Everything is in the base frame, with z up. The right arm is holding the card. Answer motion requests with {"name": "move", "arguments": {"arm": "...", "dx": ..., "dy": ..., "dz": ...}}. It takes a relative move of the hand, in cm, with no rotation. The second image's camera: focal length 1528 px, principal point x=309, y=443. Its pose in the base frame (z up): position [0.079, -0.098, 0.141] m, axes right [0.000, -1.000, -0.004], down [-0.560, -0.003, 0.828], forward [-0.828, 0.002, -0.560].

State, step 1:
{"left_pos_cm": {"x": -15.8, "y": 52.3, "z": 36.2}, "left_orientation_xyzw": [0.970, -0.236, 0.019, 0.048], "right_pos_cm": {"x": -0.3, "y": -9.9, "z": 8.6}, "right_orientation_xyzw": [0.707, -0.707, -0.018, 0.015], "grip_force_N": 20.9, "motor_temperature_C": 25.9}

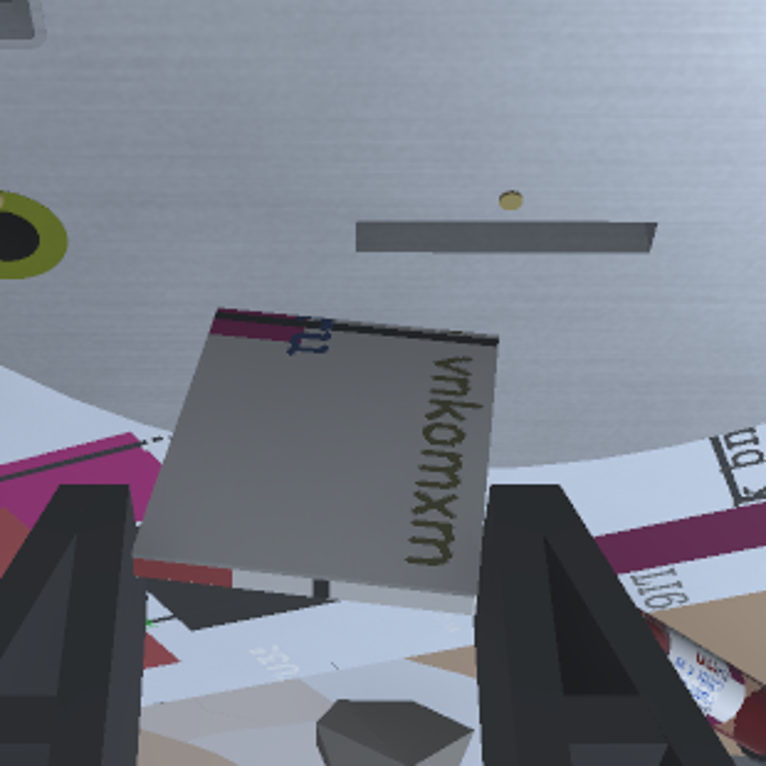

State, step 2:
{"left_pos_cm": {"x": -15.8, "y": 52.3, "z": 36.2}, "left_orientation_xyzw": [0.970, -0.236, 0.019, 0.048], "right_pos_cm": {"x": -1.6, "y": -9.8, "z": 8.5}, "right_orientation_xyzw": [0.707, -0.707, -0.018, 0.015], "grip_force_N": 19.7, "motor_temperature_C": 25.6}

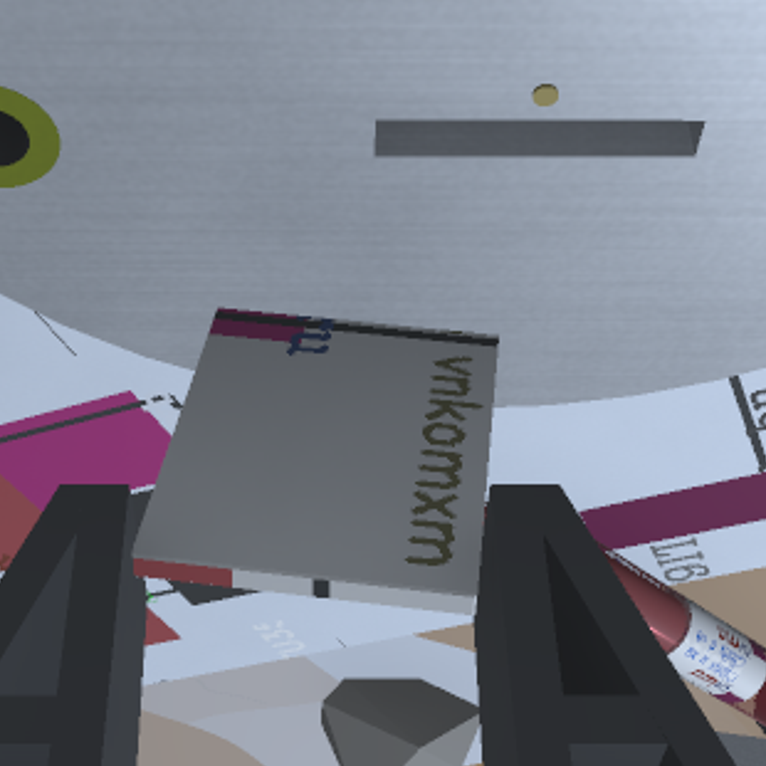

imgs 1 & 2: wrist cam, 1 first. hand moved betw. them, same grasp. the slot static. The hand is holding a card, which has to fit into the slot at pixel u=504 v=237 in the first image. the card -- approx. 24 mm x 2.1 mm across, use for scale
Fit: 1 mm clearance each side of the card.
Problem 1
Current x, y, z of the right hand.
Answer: {"x": -1.6, "y": -9.8, "z": 8.5}

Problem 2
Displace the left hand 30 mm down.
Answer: {"name": "move", "arguments": {"arm": "left", "dx": 0.0, "dy": 0.0, "dz": -3.0}}
